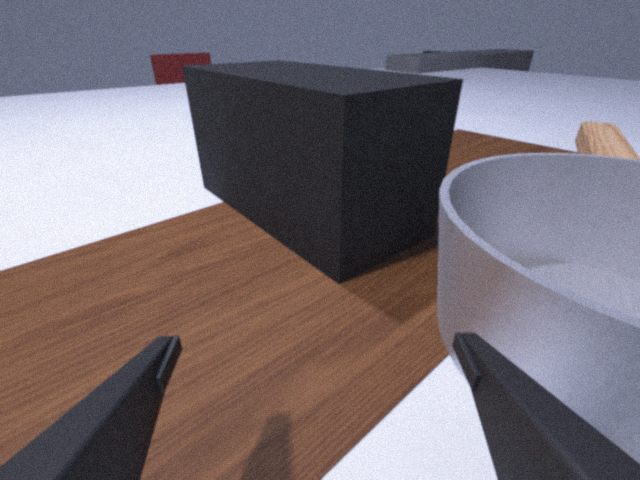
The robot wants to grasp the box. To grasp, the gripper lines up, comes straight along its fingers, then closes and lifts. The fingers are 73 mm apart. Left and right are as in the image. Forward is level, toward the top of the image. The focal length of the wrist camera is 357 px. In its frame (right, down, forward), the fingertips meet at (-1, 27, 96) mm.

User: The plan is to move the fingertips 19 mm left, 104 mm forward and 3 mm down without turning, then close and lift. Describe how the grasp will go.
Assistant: A finger hits the box on the way in.

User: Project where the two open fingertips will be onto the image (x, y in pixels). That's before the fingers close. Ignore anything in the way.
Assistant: (212, 196) and (352, 195)
